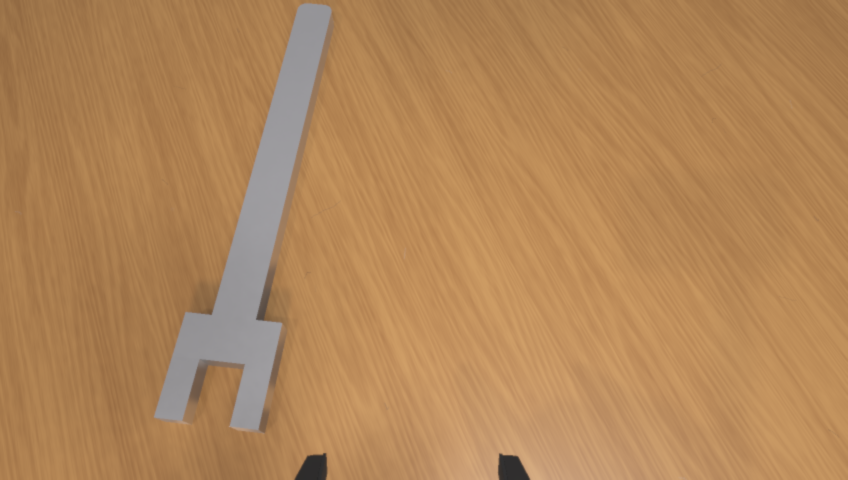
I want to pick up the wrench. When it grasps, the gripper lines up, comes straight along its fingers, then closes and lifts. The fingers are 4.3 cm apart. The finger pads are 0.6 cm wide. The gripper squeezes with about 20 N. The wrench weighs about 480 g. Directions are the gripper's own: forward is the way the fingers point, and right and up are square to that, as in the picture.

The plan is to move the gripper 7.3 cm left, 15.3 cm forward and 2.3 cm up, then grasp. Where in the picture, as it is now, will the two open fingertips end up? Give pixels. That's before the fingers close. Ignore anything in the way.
(220, 202) and (309, 203)

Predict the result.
It's held firmly, and lifts cleanly.

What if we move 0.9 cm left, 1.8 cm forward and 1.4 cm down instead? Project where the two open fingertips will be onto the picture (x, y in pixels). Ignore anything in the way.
(307, 458) and (456, 458)

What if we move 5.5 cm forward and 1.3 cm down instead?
(351, 382) and (475, 383)

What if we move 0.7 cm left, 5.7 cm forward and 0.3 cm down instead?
(332, 353) and (456, 354)

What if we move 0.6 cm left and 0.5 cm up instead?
(300, 444) and (473, 445)
